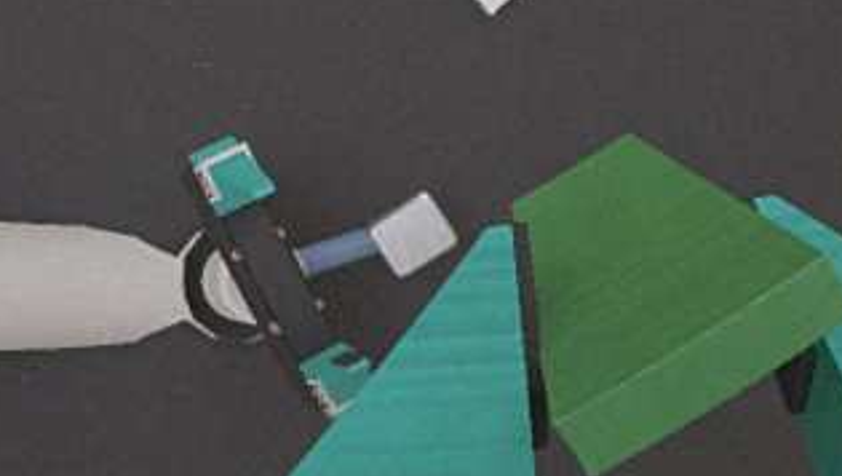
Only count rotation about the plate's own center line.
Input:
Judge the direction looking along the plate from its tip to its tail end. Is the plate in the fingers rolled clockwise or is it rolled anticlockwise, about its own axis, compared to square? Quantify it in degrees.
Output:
clockwise, 27 deg
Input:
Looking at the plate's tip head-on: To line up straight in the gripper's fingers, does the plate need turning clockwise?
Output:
no
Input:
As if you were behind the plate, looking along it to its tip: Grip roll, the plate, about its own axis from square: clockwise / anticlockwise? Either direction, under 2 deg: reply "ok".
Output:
anticlockwise
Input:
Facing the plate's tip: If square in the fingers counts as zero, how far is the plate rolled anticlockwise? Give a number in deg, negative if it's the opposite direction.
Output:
-27
